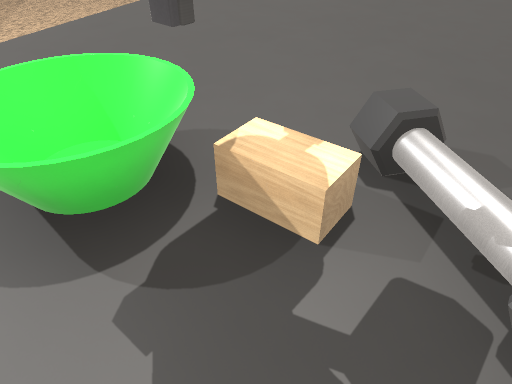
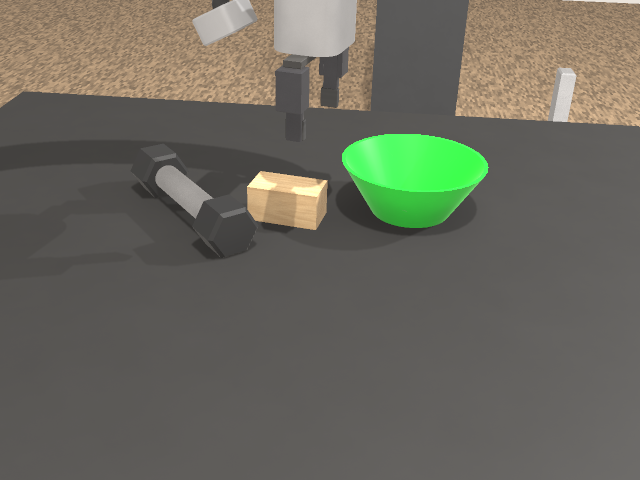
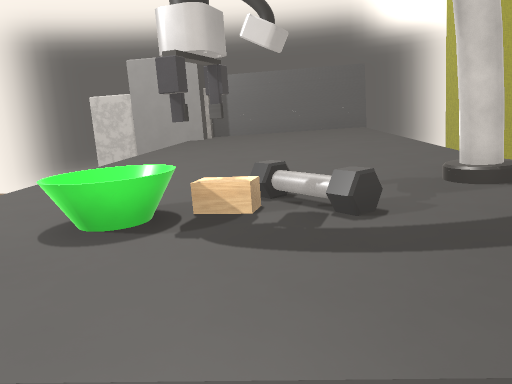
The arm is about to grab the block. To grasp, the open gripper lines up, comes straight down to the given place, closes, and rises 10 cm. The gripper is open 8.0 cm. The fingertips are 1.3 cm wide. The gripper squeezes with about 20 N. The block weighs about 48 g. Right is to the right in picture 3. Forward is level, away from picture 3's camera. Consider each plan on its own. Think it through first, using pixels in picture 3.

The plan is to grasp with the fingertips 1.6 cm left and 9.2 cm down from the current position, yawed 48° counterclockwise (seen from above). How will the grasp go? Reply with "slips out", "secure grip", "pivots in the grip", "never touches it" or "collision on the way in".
Open fingertips: (182, 199) and (207, 210)
Their height above the table: 0.7 cm
Way in: clear.
The fingers overlap it by 2.7 cm from their tips.
They meet a corner or a slope.
That's too steep for friction to hold.
Answer: slips out

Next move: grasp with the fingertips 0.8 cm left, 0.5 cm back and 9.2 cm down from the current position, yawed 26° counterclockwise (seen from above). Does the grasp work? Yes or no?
Open fingertips: (200, 198) and (200, 212)
Their height above the table: 0.6 cm
Way in: clear.
The fingers overlap it by 2.7 cm from their tips.
Width at the pads: 3.9 cm
Once gripped, the pads press on it about 10° from head-on.
Weight: about 48 g
Center of mass: (226, 194), 3.0 cm horizontally from the middle of where it's gripped
The pads can hold that.
Answer: Yes

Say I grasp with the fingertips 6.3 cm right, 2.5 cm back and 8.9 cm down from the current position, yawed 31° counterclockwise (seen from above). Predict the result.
Open fingertips: (257, 195) and (274, 209)
Their height above the table: 0.9 cm
Way in: clear.
The fingers overlap it by 2.5 cm from their tips.
They only catch its edge, so the first finger pushes it aside.
Answer: A finger catches its edge, and pushes it aside.

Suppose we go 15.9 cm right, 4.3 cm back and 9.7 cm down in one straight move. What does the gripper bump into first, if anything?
Path of the gripper's tip: (200, 120) to (359, 206)
Height above the table: 9.8 cm to 0.1 cm
After 16.8 cm, a finger hits the dumbbell at (341, 195).
Answer: The dumbbell

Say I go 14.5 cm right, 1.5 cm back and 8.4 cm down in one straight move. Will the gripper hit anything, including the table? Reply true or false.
Path of the gripper's tip: (200, 120) to (340, 189)
Height above the table: 9.8 cm to 1.4 cm
After 15.2 cm, a finger hits the dumbbell at (327, 189).
Answer: true
